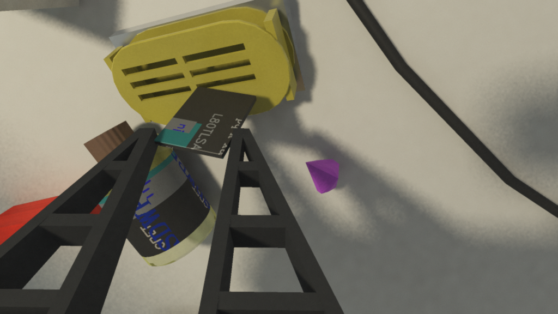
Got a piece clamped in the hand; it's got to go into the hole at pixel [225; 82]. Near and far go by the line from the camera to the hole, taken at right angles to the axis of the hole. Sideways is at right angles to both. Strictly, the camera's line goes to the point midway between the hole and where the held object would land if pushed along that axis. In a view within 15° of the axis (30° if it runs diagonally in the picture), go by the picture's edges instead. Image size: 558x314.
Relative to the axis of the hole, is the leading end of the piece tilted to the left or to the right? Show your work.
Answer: Leading end at (227, 93)
30 mm back along its center line: (190, 145)
If it were straight, that would be at (202, 144)
The difference has a component of 10.1 px to the left
At about 3.22 px/mm, that's 10.1 / 3.22 = 3.1 mm
Its tail end leans asin(3.1 / 30) = 6° that way, so its leading end points to the right
Answer: right
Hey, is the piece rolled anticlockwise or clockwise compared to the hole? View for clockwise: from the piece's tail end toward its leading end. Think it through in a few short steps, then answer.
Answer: Across its leading end, its midline runs from (198, 88) to (256, 97)
Matched to the hole, that would run from (201, 95) to (254, 90)
So it's rolled about 15° clockwise
Answer: clockwise
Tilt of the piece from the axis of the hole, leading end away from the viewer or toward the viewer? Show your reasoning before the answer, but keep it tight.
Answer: Leading end at (227, 93)
30 mm back along its center line: (190, 145)
If it were straight, that would be at (202, 144)
The difference has a component of 7.2 px away from the viewer
At about 2.14 px/mm, that's 7.2 / 2.14 = 3.4 mm
Its tail end leans asin(3.4 / 30) = 7° that way, so its leading end points toward the viewer
Answer: toward
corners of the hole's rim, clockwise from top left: (195, 84), (254, 73), (256, 80), (199, 90)
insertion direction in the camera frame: [0.14, -0.68, 0.72]
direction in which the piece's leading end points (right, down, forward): [0.28, -0.69, 0.66]
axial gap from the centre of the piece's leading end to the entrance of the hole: 4.0 mm
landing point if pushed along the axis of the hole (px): (229, 87)
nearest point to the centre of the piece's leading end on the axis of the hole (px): (222, 88)
